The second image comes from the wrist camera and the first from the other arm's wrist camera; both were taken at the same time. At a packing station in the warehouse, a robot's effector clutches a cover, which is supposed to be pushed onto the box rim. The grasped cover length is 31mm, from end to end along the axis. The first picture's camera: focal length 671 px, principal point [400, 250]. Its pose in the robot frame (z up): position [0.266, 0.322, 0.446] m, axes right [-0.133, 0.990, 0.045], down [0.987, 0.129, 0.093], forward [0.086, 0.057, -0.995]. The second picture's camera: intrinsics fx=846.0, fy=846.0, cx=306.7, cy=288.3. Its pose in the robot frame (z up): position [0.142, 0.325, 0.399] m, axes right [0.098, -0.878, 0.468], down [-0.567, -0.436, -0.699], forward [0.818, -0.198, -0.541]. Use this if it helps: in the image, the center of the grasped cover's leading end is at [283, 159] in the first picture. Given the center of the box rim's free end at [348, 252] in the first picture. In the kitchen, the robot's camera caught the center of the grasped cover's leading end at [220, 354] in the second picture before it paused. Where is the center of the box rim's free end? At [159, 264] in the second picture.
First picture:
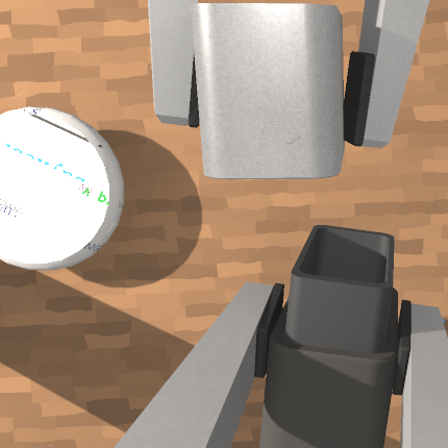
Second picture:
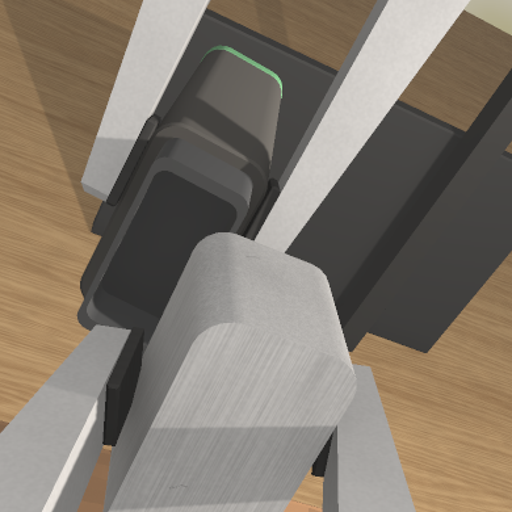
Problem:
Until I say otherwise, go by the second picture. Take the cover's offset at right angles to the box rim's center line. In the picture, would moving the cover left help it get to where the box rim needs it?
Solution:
Yes
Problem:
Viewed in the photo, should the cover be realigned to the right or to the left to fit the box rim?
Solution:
Left
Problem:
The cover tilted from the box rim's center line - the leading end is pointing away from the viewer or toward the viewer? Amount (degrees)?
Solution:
1 deg toward
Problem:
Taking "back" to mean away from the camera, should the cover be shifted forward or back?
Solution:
forward
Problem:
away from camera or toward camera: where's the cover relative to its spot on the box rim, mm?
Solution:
away from camera, 5.8 mm
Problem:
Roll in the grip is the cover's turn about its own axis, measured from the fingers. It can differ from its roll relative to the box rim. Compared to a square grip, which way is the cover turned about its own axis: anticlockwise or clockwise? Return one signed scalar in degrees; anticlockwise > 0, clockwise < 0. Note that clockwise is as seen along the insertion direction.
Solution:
-18
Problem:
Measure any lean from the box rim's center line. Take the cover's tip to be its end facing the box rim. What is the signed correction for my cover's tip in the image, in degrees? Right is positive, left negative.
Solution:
8°
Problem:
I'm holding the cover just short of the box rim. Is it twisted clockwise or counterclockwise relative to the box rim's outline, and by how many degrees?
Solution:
Counterclockwise, 3 degrees.
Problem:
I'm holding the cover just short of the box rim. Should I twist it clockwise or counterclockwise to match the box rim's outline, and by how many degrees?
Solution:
Clockwise, 3 degrees.
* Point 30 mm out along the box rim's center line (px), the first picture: [365, 118]
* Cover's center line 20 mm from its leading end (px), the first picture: [279, 65]
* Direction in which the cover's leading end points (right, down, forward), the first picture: [0.00, 0.96, 0.28]
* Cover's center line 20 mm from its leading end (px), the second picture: [222, 419]
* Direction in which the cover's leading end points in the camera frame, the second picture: [-0.11, -0.48, 0.87]
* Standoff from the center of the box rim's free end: 18.2 mm
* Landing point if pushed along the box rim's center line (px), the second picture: [228, 310]
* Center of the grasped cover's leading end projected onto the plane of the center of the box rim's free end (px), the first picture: [275, 239]
